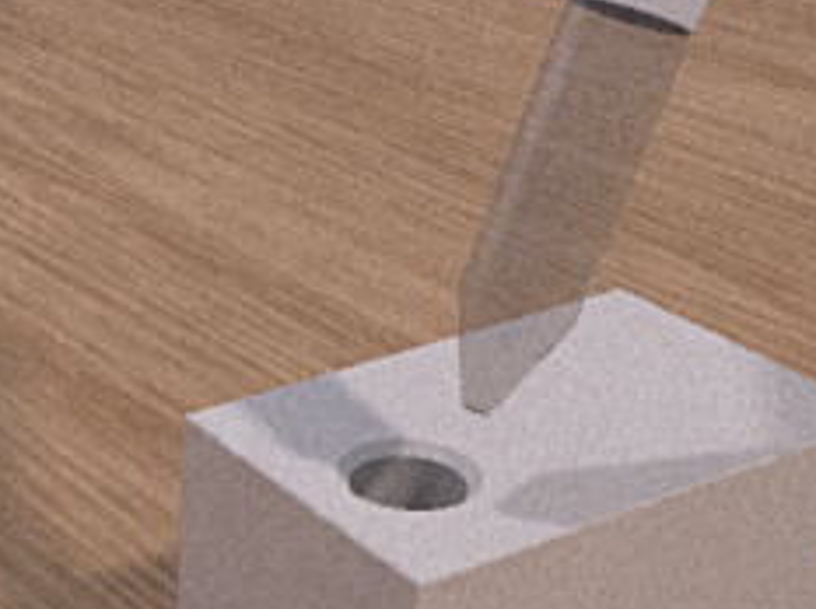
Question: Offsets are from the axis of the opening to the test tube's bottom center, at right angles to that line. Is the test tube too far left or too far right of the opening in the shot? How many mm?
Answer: Right, 6.7 mm
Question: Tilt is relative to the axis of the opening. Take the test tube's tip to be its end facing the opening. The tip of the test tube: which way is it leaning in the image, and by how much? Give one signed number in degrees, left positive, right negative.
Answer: 14°
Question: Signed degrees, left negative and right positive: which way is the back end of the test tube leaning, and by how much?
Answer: +14°
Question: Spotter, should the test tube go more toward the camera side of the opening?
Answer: No
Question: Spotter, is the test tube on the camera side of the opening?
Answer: Yes
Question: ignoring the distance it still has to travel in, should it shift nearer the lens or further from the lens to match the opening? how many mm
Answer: further from the lens, 5.3 mm
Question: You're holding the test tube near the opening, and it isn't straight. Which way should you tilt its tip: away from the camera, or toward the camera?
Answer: away
